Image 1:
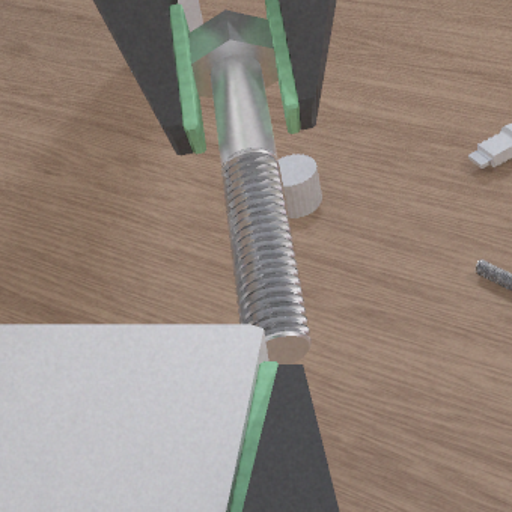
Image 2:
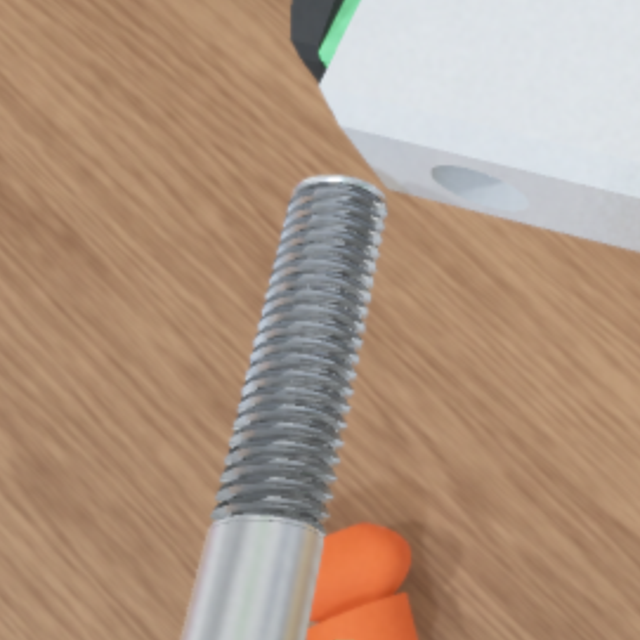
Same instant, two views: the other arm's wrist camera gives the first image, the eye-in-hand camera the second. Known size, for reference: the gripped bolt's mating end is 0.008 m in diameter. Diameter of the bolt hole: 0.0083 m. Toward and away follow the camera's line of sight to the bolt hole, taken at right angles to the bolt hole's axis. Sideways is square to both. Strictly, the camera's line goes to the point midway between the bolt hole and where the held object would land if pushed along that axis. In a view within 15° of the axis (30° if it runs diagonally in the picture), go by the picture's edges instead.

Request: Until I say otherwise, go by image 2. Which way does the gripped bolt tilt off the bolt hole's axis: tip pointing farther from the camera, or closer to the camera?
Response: farther
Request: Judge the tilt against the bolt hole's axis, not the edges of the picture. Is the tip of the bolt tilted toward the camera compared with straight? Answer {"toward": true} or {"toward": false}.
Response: {"toward": false}
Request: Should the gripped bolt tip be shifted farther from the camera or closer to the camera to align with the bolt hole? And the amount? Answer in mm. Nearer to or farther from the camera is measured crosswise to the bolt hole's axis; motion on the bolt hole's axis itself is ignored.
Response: closer, 6.6 mm
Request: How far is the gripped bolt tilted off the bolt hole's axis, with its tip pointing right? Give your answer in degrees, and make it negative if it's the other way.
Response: -11
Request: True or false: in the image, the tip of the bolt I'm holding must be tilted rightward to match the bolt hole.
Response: True
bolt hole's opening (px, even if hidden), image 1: (166, 364)
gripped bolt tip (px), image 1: (278, 353)
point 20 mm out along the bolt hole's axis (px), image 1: (209, 226)
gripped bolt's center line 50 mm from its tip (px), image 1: (233, 52)
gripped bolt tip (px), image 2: (340, 198)
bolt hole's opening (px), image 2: (479, 188)
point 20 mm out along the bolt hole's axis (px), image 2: (379, 437)
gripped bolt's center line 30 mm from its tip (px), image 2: (256, 582)
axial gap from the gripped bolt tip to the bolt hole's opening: 3.0 mm
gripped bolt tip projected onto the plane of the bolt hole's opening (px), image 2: (355, 166)
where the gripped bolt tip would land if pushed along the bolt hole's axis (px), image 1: (274, 376)
